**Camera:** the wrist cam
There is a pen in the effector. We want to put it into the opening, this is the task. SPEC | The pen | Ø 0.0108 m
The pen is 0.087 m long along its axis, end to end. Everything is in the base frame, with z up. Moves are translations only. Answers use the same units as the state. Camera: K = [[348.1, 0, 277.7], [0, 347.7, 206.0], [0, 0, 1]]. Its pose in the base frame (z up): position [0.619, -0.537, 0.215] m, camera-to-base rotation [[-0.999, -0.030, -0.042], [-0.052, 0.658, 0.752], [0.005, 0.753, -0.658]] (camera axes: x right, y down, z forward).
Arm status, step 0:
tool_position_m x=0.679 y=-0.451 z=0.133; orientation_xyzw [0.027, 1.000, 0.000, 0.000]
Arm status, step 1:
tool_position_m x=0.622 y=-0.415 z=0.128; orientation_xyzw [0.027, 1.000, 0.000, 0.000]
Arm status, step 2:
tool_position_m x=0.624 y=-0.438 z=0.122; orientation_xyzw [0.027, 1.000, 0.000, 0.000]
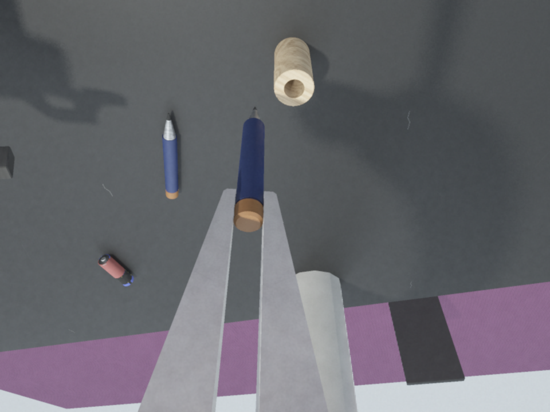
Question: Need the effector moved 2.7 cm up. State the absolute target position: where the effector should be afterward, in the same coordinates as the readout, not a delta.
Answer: x=0.624 y=-0.438 z=0.149
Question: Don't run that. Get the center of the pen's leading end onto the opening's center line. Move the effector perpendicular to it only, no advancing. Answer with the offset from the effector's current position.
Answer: x=-0.021 y=-0.004 z=0.000
